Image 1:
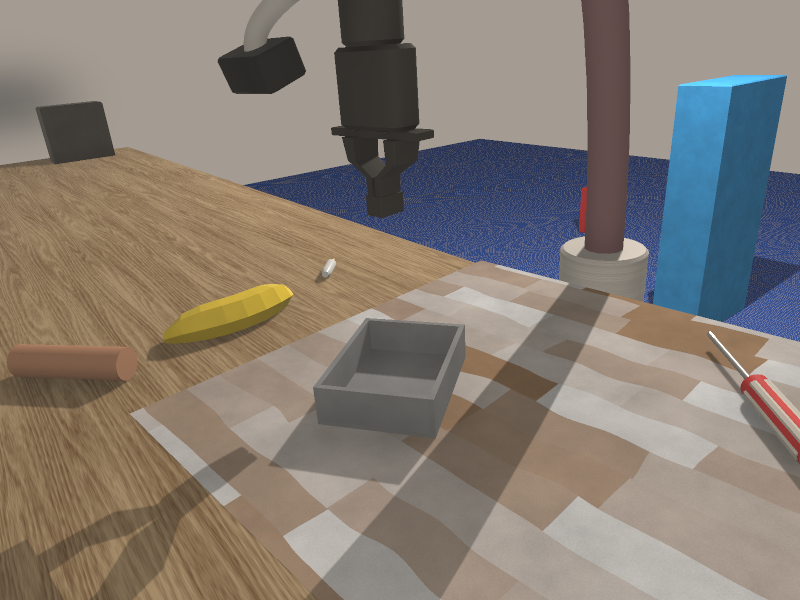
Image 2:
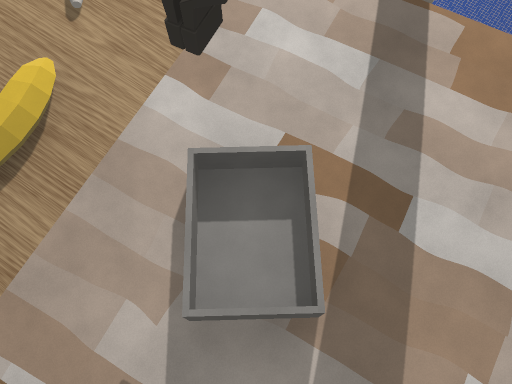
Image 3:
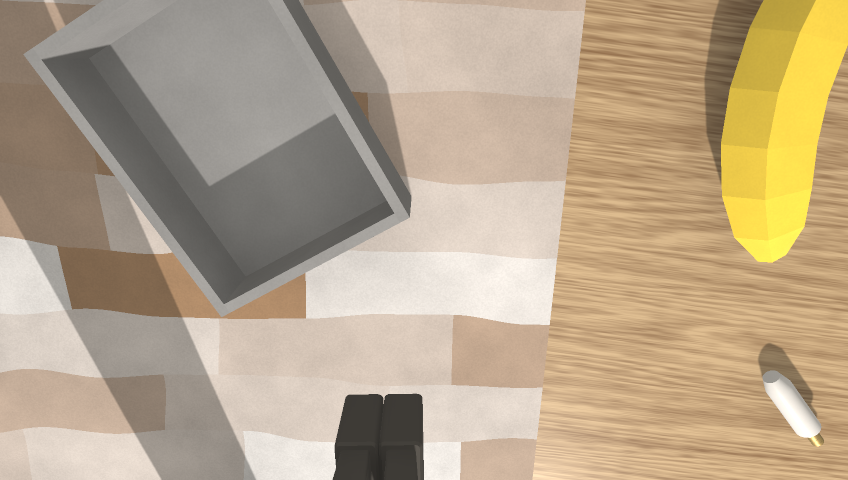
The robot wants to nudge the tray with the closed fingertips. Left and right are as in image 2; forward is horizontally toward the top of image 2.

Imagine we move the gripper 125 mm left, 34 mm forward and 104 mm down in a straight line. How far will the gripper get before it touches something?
About 151 mm
